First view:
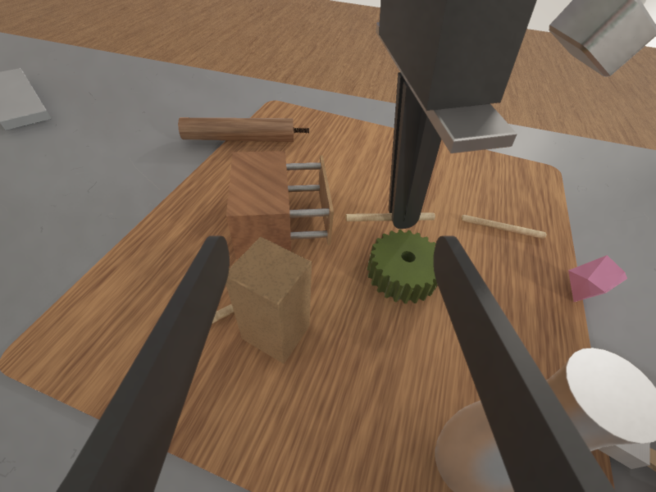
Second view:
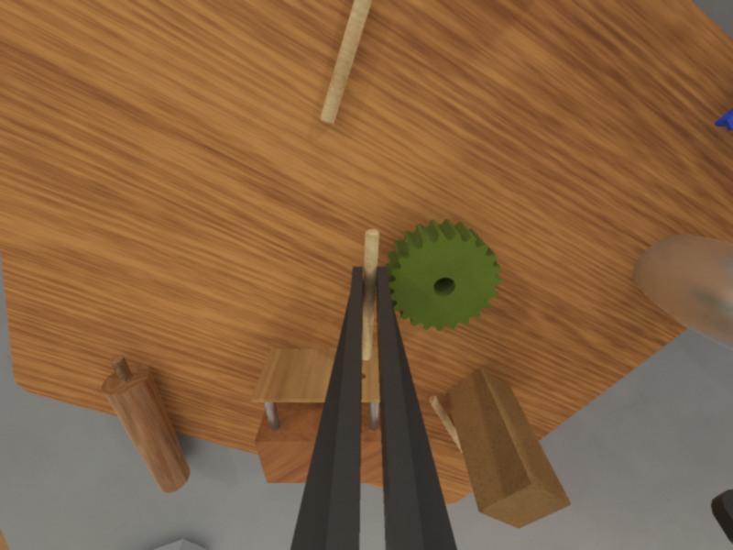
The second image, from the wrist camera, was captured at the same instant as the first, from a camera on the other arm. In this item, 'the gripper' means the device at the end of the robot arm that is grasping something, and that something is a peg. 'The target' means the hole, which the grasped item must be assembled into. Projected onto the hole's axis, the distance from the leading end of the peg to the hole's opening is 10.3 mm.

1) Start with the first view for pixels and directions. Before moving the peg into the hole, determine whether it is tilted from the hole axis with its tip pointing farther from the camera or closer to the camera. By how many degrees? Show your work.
Tip at (345, 217)
50 mm back along its center line: (416, 216)
If it were straight, that would be at (415, 214)
The difference has a component of 0.7 px closer to the camera
At about 0.55 px/mm, that's 0.7 / 0.55 = 1.3 mm
Its back end leans asin(1.3 / 50) = 1° that way, so its tip points farther from the camera
Answer: Farther, 1 deg
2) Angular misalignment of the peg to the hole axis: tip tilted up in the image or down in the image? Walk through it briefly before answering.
Tip at (345, 217)
50 mm back along its center line: (416, 216)
If it were straight, that would be at (415, 214)
The difference has a component of 2.2 px down in the image
At about 1.43 px/mm, that's 2.2 / 1.43 = 1.5 mm
Its back end leans asin(1.5 / 50) = 2° that way, so its tip points up in the image
Answer: Up
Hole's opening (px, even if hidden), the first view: (330, 214)
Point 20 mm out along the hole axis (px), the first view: (358, 213)
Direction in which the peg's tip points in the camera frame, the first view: [-0.99, 0.02, -0.10]
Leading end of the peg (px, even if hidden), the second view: (365, 357)
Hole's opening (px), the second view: (360, 374)
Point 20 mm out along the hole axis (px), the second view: (360, 343)
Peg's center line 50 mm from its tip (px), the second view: (370, 262)
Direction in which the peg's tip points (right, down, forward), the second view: [-0.04, 0.87, 0.48]
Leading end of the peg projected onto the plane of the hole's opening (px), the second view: (365, 372)
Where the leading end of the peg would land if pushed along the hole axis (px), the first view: (330, 218)
